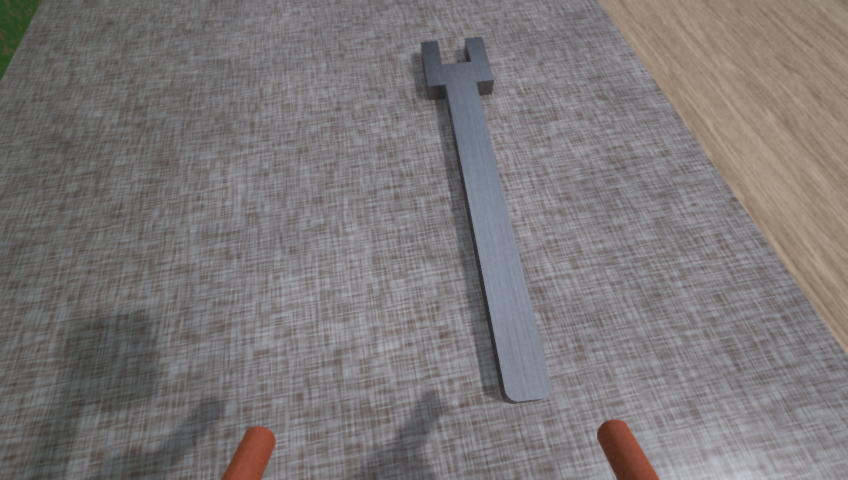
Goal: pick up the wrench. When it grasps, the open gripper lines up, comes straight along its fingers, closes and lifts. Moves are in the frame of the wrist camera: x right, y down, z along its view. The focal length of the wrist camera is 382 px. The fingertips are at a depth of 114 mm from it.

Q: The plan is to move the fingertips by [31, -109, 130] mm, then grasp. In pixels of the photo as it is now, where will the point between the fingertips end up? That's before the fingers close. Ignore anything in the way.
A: [478, 160]

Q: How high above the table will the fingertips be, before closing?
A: 12 mm

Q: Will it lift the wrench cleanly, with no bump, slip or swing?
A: Yes

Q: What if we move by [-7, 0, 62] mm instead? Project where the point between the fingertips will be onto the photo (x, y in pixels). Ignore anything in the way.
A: [415, 366]

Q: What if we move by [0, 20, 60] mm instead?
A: [431, 411]

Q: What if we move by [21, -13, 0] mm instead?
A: [503, 390]

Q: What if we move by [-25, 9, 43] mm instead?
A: [371, 402]

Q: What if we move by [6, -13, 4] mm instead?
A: [452, 385]

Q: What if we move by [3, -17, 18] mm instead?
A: [441, 357]
